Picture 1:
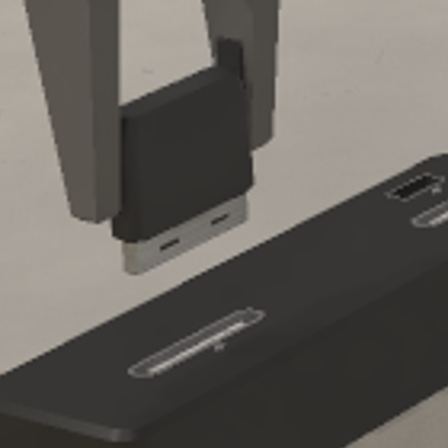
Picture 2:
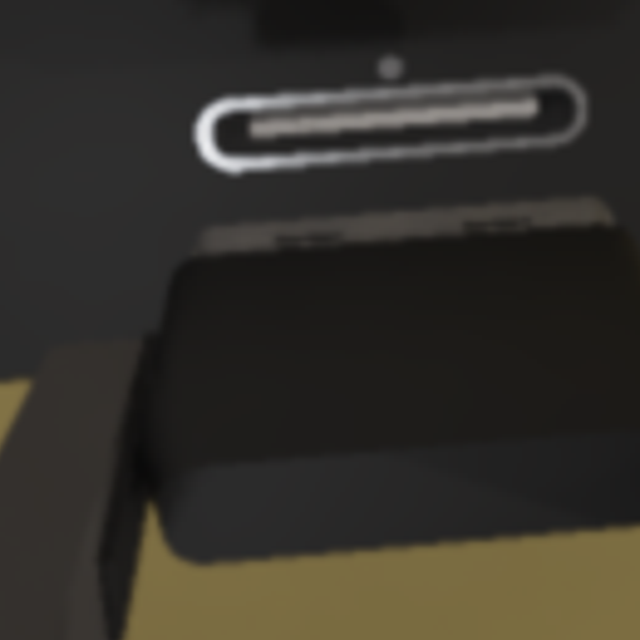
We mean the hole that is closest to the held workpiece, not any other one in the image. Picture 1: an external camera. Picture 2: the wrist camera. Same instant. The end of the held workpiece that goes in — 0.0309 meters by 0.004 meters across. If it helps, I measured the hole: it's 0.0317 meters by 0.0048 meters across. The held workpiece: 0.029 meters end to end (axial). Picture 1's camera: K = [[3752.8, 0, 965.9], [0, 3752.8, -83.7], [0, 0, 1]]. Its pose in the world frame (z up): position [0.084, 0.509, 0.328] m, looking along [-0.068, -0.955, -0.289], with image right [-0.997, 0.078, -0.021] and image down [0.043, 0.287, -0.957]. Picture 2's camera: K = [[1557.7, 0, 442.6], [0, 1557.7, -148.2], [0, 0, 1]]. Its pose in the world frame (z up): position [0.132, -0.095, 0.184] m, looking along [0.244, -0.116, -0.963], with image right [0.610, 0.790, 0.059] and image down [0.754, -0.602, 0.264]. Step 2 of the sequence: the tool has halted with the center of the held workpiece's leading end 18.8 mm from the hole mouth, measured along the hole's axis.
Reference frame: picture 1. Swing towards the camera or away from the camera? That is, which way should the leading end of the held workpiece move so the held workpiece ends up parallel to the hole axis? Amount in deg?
0°
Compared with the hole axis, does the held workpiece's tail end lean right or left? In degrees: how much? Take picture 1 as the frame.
0°
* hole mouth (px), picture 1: [197, 342]
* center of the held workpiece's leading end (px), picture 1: [187, 245]
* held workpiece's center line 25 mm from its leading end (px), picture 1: [175, 114]
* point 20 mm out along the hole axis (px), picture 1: [188, 239]
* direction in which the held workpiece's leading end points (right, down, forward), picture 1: [0.02, 0.96, 0.29]
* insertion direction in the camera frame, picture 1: [0.02, 0.96, 0.29]
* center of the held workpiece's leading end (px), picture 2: [403, 235]
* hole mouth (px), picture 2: [394, 122]
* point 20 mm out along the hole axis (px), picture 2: [402, 239]
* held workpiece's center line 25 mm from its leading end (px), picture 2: [418, 447]
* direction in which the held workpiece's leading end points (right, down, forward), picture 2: [-0.06, -0.26, 0.96]
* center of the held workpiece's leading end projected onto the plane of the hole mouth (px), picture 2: [395, 125]
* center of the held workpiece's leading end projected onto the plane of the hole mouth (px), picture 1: [195, 342]
